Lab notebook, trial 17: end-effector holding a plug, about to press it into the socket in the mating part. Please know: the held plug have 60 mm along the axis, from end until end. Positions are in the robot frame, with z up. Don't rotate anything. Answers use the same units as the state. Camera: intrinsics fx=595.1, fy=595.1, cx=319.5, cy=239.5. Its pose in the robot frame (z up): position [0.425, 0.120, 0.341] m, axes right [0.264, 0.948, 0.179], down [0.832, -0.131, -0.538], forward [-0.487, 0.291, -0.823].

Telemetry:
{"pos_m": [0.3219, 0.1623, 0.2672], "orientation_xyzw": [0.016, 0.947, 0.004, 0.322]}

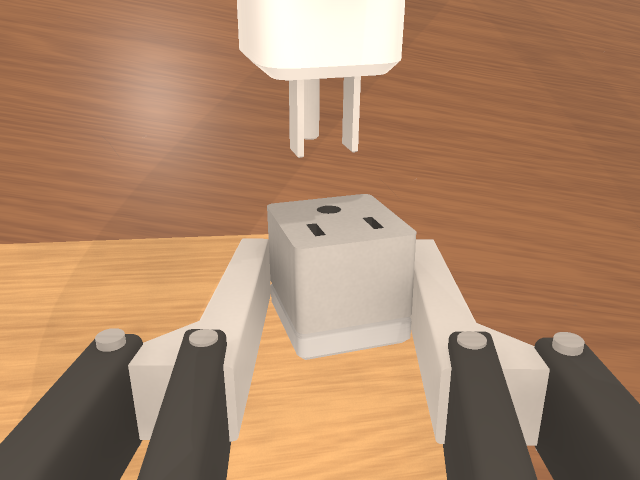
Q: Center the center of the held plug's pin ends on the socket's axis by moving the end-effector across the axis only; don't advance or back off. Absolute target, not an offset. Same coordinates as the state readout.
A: [0.3353, 0.1613, 0.2769]
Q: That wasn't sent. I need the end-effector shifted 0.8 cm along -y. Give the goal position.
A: [0.3219, 0.1543, 0.2672]
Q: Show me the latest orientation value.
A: [0.016, 0.947, 0.004, 0.322]
